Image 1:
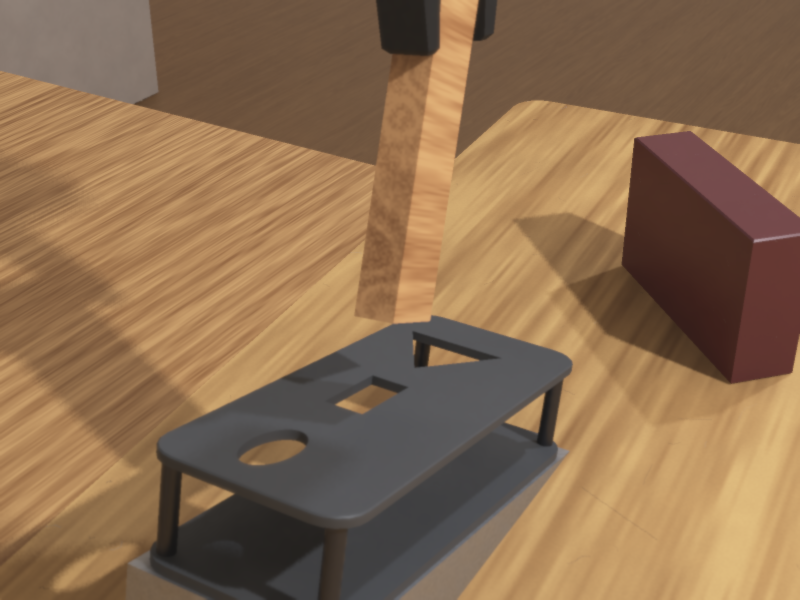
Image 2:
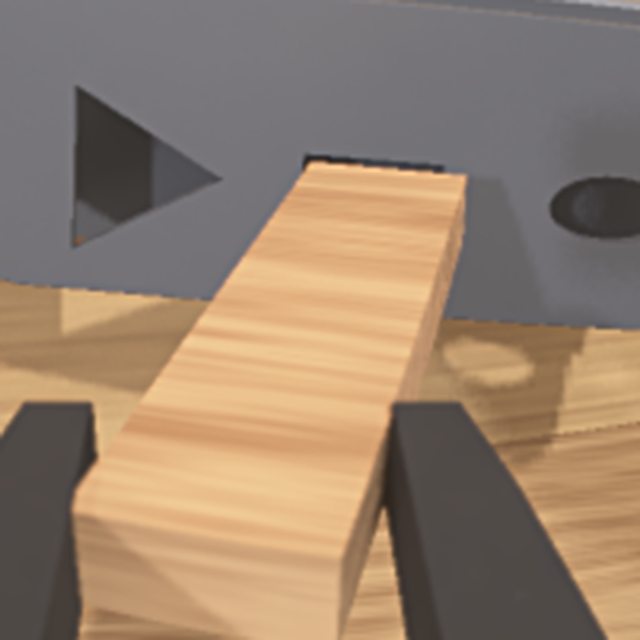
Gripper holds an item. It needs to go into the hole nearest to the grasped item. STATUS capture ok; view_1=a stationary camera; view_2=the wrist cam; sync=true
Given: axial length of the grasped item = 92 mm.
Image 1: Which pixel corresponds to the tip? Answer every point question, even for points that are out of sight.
(393, 318)
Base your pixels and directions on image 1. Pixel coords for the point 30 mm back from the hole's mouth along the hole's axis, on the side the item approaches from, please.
(380, 289)
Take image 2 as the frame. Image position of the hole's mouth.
(371, 191)
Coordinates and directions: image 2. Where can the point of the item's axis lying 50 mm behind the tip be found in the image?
(313, 355)
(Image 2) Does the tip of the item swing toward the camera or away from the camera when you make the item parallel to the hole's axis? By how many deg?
away, 1.1 deg
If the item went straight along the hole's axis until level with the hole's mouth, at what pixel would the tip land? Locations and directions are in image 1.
(383, 400)
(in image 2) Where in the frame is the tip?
(386, 202)
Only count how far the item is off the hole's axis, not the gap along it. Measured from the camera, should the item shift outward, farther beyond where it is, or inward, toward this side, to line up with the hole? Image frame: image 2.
Outward
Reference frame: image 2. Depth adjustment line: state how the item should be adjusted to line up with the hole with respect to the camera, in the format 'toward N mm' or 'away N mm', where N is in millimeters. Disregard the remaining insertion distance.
away 4.8 mm
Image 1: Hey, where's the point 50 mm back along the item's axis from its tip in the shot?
(421, 128)
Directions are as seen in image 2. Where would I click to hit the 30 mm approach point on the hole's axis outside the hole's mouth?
(382, 247)
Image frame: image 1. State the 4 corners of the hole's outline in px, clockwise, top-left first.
(324, 401), (372, 375), (408, 387), (362, 414)
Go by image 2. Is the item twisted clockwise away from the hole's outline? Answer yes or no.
No
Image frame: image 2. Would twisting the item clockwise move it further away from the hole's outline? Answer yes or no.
No
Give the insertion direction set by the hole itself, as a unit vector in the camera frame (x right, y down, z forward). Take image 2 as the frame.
[0.05, -0.31, 0.95]
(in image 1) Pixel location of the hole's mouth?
(367, 394)
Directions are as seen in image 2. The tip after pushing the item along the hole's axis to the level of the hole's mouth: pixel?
(377, 163)
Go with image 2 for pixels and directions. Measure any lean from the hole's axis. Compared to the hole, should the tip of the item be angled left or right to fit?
Left.
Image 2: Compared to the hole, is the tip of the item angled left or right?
Right.
